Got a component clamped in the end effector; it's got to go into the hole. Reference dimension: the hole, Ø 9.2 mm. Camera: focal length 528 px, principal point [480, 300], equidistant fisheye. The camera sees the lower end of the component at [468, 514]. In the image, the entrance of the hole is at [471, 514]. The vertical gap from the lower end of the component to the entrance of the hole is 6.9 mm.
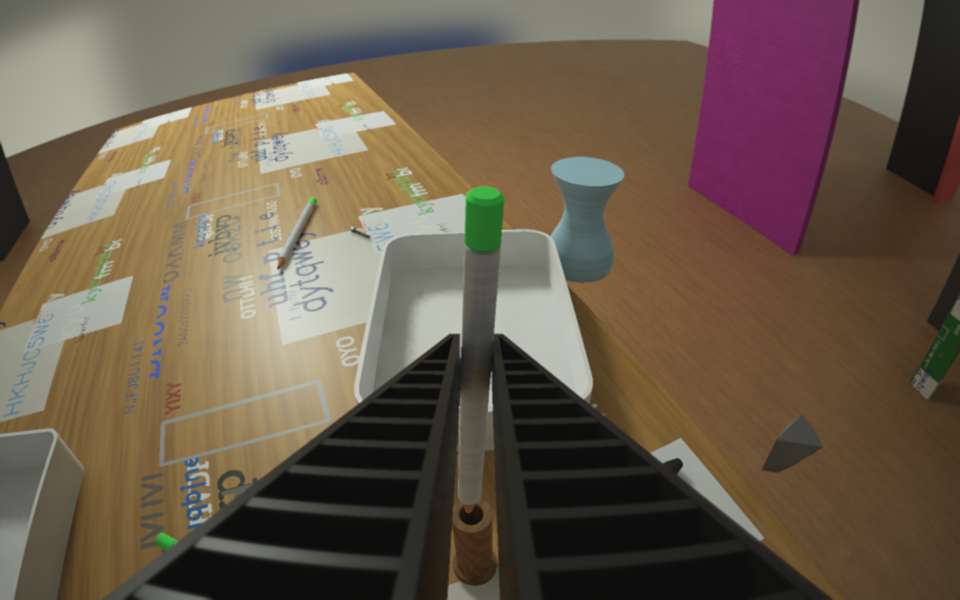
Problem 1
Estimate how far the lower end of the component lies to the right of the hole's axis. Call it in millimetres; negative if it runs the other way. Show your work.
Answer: Bottom at [468, 514], hole at [471, 514]
Gap along the axis ≈ 6.9 mm
Pushed straight in, it lands at [469, 523]
Its miss has a component of 3.2 px left
Scale that way ≈ 2.63 px/mm
Offset = 3.2 / 2.63 = 1.2 mm
Final answer: -1.2
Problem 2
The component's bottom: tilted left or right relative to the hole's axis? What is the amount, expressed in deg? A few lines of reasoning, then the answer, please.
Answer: Bottom at [468, 514]
50 mm back along its center line: [472, 432]
If it were straight, that would be at [462, 432]
The difference has a component of 10.1 px right
At about 3.37 px/mm, that's 10.1 / 3.37 = 3.0 mm
Its back end leans asin(3.0 / 50) = 3° that way, so its bottom points left
Final answer: left, 3°
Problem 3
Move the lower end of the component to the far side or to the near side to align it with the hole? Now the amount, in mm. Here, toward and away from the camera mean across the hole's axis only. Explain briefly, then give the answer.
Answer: Bottom at [468, 514], hole at [471, 514]
Gap along the axis ≈ 6.9 mm
Pushed straight in, it lands at [469, 523]
Its miss has a component of 9.0 px to the near side
Scale that way ≈ 2.23 px/mm
Offset = 9.0 / 2.23 = 4.0 mm
Final answer: far side, 4.0 mm
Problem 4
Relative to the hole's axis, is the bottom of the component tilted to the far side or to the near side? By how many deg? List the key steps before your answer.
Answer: If it were straight, the component would be seen about 30° from end-on
It's seen about 29° from end-on
Its back end leans 30 - 29 = 1° to the near side, so its bottom points to the far side
Final answer: far side, 1°
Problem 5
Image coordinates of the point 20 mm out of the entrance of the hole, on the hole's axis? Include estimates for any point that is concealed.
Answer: [469, 487]
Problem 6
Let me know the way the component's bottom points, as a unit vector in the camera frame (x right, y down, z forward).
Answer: [-0.04, 0.80, 0.61]
